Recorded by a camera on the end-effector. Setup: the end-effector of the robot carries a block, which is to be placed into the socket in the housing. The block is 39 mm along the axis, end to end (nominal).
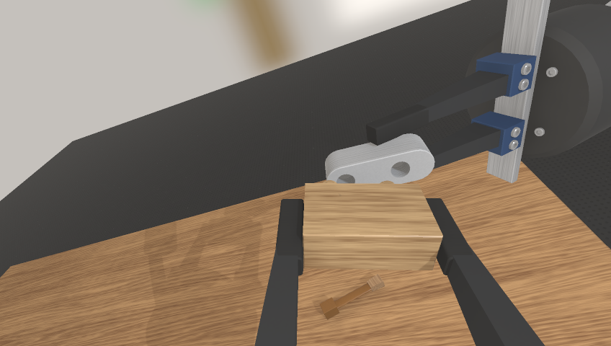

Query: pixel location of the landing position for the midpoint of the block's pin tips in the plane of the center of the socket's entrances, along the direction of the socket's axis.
(355, 179)

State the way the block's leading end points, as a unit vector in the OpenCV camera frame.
[0.03, -0.54, 0.84]

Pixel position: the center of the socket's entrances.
(372, 175)

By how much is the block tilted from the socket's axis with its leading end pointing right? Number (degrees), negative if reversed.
1

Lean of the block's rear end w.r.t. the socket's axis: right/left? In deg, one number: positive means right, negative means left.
-1

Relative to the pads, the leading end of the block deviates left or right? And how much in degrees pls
Right, 1°

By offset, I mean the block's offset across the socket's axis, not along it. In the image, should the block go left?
No

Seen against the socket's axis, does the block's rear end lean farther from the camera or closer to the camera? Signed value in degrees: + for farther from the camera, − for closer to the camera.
-1

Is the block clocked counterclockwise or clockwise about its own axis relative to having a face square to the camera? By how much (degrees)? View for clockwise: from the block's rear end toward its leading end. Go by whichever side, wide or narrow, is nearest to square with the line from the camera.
Clockwise, 13°

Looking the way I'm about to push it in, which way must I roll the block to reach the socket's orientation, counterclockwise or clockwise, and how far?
Counterclockwise, 15°.

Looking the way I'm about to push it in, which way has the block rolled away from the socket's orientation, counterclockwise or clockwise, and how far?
Clockwise, 15°.

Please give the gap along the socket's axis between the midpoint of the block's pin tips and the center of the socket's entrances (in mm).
5.9 mm

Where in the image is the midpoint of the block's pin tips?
(357, 187)

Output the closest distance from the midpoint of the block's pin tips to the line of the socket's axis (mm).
7.9 mm
